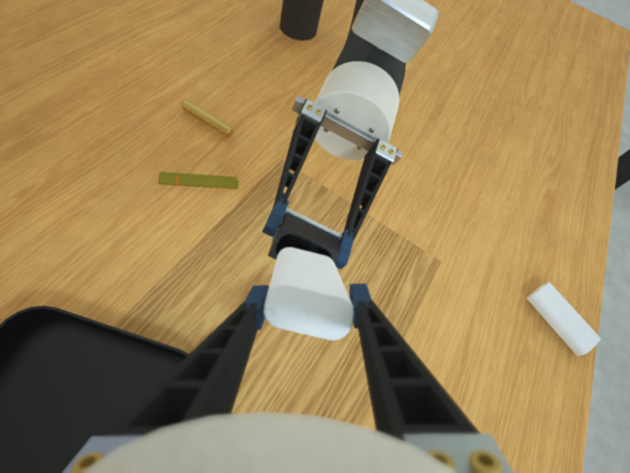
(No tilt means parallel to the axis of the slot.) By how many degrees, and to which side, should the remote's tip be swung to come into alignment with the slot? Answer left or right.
2 degrees, right
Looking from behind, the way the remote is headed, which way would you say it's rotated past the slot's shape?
Counterclockwise.
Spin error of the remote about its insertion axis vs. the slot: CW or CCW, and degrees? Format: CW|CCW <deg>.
CCW 12
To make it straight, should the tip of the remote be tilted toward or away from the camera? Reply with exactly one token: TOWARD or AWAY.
TOWARD
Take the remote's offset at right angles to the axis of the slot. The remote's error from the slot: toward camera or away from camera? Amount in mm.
Away from camera, 2 mm.
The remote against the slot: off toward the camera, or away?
away
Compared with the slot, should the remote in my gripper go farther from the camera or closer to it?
It should go closer to the camera.
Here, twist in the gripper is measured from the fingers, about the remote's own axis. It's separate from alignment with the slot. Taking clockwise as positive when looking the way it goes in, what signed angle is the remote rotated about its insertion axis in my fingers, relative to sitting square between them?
16°
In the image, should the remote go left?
Yes
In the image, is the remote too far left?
No
